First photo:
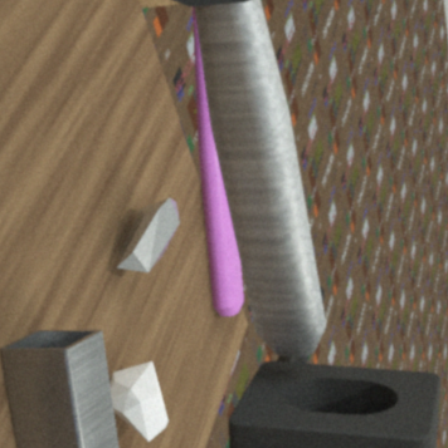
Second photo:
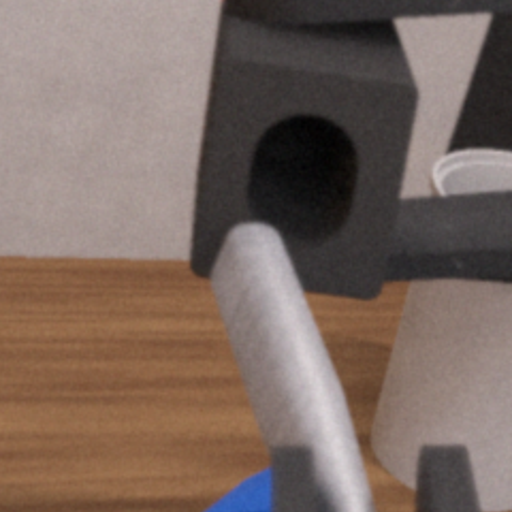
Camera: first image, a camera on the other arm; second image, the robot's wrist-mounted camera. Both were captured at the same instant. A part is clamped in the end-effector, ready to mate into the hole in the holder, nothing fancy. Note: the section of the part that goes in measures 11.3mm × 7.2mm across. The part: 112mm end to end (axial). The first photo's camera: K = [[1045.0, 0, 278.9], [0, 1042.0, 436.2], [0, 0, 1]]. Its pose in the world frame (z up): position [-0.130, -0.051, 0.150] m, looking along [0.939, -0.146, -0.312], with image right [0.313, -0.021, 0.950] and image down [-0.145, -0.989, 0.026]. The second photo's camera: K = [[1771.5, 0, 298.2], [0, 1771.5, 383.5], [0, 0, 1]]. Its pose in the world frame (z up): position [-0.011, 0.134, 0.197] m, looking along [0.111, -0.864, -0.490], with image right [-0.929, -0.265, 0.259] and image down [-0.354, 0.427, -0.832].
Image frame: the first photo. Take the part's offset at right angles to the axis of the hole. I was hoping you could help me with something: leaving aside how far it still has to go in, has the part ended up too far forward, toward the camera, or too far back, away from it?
back
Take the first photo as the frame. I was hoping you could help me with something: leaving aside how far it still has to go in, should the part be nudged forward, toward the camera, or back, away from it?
forward
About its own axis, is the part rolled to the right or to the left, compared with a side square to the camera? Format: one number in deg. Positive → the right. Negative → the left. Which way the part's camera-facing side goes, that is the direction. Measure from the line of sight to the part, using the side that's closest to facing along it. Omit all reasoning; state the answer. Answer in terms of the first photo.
-29
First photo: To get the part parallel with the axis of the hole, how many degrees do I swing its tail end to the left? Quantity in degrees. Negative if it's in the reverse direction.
-10
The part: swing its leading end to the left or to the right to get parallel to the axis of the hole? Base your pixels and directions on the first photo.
left
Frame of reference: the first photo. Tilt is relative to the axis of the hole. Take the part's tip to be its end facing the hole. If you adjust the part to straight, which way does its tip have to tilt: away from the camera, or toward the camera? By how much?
Toward the camera, 10 degrees
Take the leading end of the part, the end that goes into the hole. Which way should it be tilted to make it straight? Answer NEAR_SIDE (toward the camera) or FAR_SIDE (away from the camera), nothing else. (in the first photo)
NEAR_SIDE
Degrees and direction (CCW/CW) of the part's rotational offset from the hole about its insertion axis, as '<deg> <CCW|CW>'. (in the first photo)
13 CW
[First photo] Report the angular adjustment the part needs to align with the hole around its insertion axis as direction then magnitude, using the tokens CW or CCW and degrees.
CCW 13
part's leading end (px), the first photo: [294, 349]
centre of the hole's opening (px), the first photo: [339, 395]
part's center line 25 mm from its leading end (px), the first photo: [265, 200]
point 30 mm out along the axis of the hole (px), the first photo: [345, 196]
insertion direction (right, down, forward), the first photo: [0.00, 0.90, 0.43]
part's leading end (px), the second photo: [240, 247]
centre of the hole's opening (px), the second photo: [302, 182]
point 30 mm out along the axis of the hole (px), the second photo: [310, 267]
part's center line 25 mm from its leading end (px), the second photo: [280, 356]
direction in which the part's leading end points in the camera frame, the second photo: [-0.21, -0.55, 0.81]
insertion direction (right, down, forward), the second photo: [-0.03, -0.41, 0.91]
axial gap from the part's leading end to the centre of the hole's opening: 4.3 mm
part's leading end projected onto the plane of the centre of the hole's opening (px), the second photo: [240, 236]
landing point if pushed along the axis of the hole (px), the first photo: [294, 375]
